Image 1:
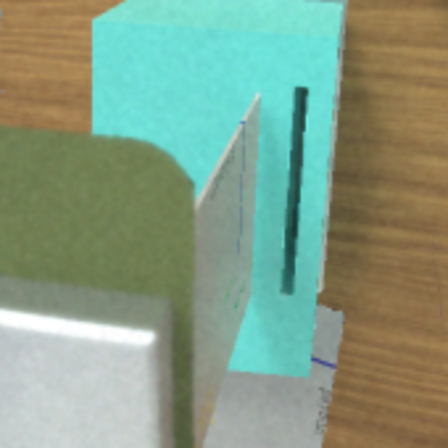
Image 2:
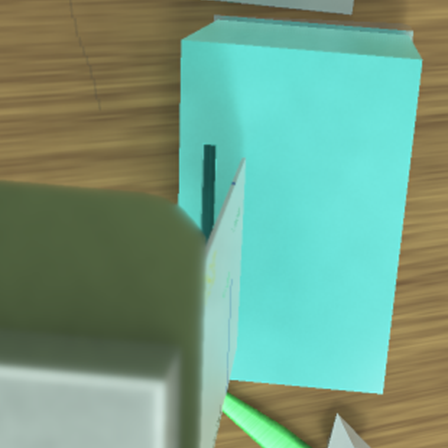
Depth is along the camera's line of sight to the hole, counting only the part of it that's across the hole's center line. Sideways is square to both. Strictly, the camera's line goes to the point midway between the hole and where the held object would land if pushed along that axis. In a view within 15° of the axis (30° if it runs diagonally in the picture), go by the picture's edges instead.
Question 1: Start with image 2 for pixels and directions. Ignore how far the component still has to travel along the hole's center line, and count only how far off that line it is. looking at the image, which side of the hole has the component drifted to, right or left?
right
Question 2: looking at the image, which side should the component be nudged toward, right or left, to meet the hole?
left
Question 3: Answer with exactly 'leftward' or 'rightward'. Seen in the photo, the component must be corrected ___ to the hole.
leftward
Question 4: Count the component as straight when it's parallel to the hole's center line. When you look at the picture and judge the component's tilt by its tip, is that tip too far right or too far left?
The tip is too far left.
